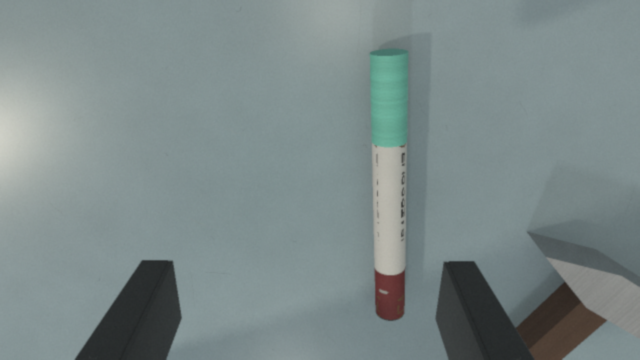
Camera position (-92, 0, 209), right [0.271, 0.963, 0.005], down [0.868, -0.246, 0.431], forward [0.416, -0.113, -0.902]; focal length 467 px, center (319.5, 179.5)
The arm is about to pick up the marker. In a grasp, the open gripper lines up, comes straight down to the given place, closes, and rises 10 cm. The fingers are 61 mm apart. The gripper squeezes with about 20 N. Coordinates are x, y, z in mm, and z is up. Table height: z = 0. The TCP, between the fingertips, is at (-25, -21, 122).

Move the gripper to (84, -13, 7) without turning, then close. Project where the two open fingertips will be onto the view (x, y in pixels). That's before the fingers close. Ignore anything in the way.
(326, 304) and (436, 304)

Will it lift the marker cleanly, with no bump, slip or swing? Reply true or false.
true

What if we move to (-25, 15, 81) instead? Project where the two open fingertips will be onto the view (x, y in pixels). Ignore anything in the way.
(325, 177) and (525, 178)

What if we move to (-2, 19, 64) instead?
(352, 212) and (523, 213)

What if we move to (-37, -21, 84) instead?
(196, 177) and (402, 178)
